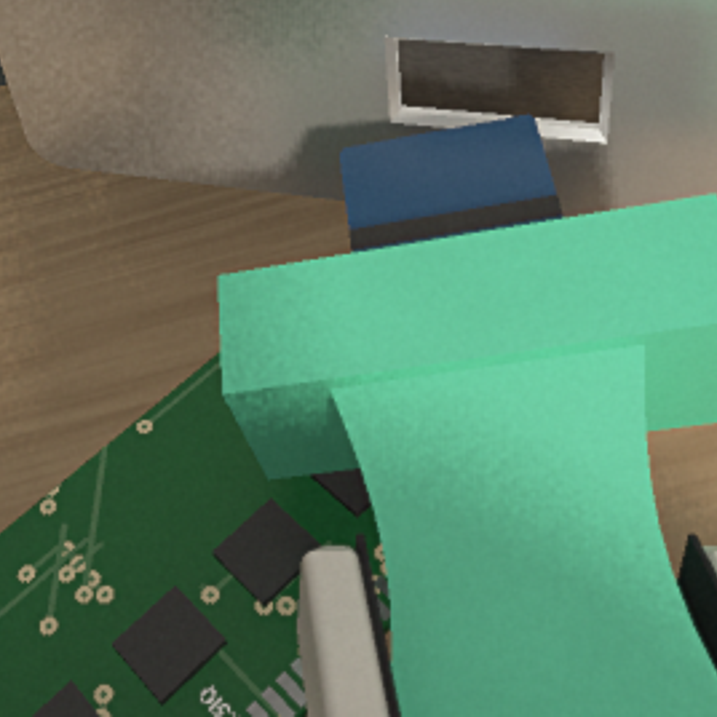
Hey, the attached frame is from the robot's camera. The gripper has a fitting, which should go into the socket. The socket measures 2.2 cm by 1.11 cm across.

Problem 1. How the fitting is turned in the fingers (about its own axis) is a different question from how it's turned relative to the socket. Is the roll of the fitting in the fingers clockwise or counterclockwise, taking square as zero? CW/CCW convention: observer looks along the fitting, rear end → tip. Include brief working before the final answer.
Across its tip, its midline runs from (351, 174) to (531, 142)
Square in the fingers, that would run from (350, 158) to (529, 158)
So it's rolled about 17° counterclockwise
So: counterclockwise
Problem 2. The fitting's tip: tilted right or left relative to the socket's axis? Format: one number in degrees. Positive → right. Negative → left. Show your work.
Tip at (439, 158)
50 mm back along its center line: (533, 616)
If it were straight, that would be at (346, 570)
The difference has a component of 197.1 px right
At about 12.37 px/mm, that's 197.1 / 12.37 = 15.9 mm
Its rear end leans asin(15.9 / 50) = 19° that way, so its tip points left
So: -19
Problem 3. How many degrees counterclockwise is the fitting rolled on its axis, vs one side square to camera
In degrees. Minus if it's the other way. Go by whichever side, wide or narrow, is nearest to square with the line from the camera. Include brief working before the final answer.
Across its tip, its midline runs from (351, 174) to (531, 142)
Square to the camera, that would run from (351, 174) to (531, 141)
So it's rolled about 0°
So: 0
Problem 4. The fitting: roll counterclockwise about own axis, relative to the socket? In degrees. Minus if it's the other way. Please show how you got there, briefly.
Across its tip, its midline runs from (351, 174) to (531, 142)
Matched to the socket, that would run from (350, 169) to (531, 147)
So it's rolled about 5° counterclockwise
So: 5
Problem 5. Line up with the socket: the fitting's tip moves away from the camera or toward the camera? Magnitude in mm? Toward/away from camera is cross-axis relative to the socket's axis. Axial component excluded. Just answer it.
7.7 mm toward
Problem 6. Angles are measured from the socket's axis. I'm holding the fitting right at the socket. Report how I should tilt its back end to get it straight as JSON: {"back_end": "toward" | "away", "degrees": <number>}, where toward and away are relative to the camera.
{"back_end": "toward", "degrees": 5}
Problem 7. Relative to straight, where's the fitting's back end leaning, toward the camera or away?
It's leaning away from the camera.
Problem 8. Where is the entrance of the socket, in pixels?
(495, 89)
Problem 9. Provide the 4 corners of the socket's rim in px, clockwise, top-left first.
(393, 44), (603, 59), (598, 135), (398, 117)
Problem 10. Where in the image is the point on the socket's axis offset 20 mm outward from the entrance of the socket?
(469, 222)
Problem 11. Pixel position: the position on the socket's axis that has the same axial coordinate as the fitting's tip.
(489, 118)
